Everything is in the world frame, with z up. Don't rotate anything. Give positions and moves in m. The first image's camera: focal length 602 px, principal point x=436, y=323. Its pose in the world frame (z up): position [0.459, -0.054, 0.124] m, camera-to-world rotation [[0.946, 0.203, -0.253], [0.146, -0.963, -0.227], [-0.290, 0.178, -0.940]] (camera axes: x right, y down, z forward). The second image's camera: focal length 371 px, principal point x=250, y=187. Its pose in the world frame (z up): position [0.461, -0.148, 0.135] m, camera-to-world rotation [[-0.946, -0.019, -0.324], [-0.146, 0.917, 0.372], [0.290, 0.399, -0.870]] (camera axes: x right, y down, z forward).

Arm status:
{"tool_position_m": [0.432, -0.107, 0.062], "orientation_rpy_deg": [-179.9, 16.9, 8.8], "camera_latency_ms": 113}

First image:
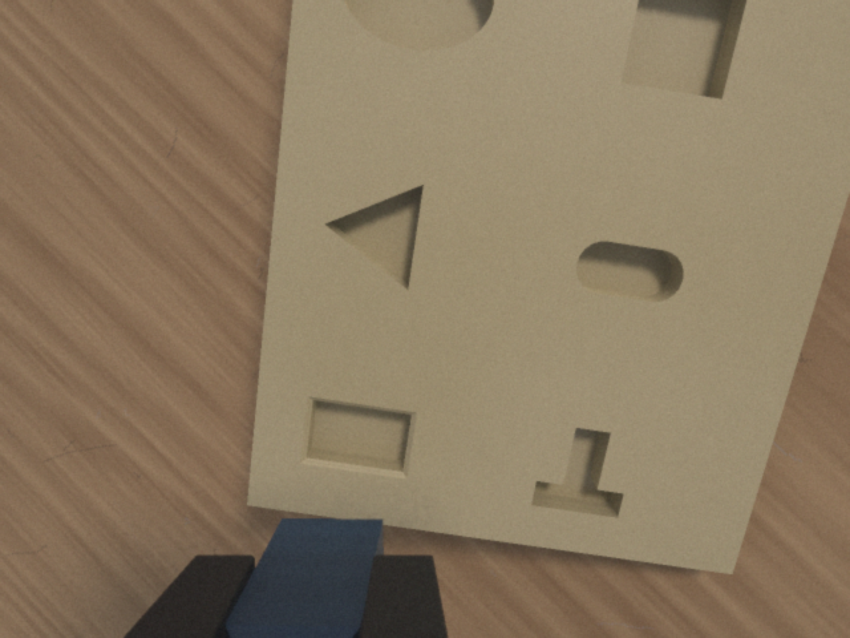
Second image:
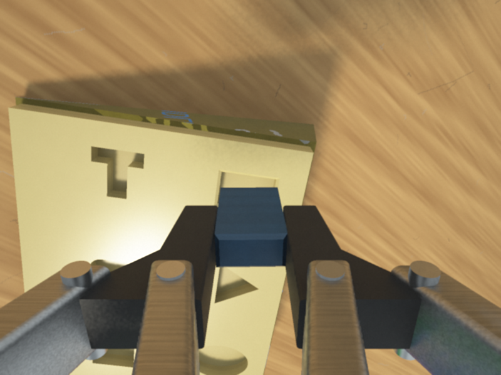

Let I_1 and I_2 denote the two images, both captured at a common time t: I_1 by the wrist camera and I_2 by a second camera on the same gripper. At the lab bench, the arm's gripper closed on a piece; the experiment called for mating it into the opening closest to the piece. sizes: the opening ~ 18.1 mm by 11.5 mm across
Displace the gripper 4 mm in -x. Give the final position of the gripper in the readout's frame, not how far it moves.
[0.428, -0.107, 0.062]

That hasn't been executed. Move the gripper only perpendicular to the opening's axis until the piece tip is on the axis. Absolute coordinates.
[0.432, -0.100, 0.062]
